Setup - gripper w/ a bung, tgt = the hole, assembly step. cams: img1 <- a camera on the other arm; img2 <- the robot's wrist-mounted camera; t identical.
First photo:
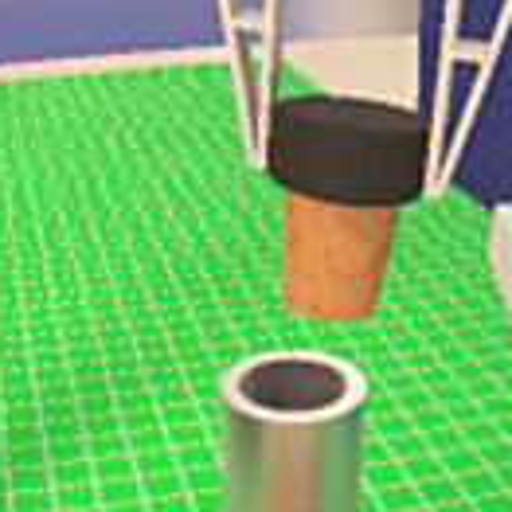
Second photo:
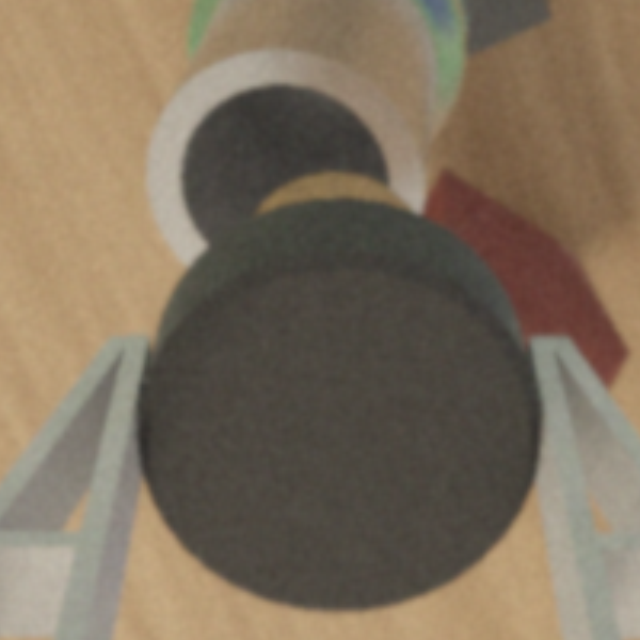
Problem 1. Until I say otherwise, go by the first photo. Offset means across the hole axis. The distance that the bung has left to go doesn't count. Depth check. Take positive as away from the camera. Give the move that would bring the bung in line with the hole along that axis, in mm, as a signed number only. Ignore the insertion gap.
+1.6
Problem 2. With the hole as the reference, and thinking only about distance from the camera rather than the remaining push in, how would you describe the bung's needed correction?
Further from the camera
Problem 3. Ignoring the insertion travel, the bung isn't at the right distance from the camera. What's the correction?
Move it farther from the camera.
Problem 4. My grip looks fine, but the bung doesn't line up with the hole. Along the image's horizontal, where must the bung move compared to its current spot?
To the left of it.
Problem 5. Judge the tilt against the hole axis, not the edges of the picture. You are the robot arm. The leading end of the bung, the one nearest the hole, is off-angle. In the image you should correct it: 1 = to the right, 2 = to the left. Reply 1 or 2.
1
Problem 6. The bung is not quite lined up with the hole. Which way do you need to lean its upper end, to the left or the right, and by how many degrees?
To the left, 6.6°
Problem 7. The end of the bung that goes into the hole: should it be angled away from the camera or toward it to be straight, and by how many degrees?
Away from the camera, 3.0°
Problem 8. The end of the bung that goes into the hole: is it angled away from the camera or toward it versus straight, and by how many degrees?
Toward the camera, 3.0°
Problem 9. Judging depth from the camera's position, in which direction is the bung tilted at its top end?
Away from the camera's position
